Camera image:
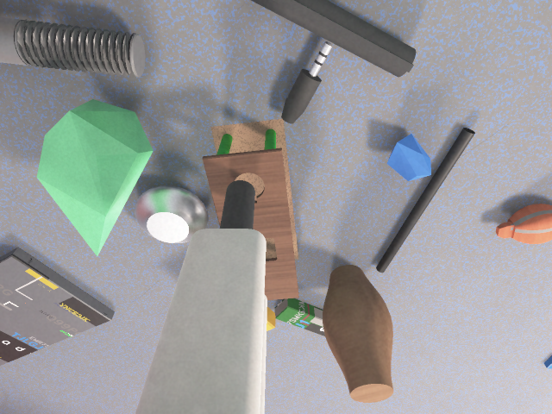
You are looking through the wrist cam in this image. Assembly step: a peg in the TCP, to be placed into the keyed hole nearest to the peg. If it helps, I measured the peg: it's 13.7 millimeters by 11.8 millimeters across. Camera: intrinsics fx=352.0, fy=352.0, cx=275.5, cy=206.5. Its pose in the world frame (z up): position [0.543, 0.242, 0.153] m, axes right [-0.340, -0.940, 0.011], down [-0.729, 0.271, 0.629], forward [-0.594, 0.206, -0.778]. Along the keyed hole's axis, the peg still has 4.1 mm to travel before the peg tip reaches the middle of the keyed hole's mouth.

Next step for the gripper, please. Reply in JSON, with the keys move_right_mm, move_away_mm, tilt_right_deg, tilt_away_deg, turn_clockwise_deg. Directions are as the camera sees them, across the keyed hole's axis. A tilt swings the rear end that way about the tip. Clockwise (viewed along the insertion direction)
{"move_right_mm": 3.0, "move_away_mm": -0.7, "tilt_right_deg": -1, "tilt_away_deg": -3, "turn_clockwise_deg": -7}
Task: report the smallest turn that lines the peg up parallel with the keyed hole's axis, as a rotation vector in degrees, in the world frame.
[1, 4, 0]
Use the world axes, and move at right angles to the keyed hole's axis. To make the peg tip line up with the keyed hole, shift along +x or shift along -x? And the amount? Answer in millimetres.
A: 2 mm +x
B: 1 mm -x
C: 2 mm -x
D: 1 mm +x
B
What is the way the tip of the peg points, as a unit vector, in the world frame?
[-0.03, 0.01, -1.00]
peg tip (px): (240, 192)
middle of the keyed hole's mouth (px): (249, 186)
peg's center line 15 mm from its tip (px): (238, 215)
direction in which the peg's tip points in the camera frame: [-0.01, -0.61, 0.80]
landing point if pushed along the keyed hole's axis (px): (241, 187)
